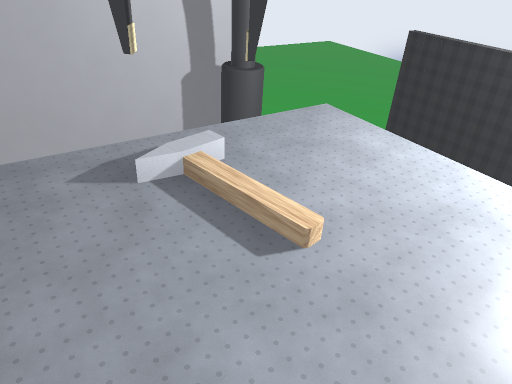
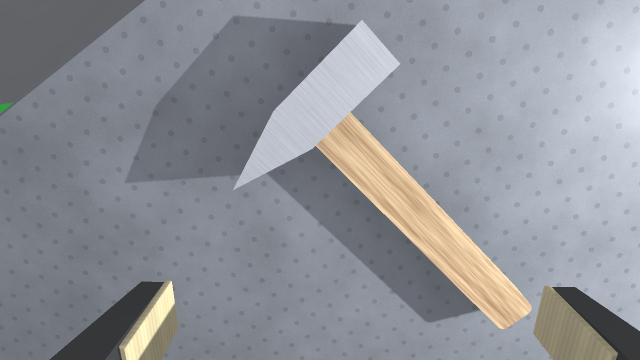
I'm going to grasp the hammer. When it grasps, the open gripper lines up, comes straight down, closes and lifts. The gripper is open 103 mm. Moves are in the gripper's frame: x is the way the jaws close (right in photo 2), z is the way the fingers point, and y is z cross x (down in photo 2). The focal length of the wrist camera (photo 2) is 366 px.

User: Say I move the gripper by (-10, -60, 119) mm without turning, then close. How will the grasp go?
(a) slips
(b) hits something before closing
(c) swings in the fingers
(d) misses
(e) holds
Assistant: c

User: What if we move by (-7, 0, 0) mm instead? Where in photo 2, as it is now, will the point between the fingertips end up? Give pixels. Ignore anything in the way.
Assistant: (329, 306)

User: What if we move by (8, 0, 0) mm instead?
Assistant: (385, 307)

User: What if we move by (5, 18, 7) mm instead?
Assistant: (367, 339)

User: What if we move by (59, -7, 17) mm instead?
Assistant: (535, 256)

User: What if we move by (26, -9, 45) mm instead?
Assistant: (414, 214)

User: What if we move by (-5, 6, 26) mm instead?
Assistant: (334, 273)
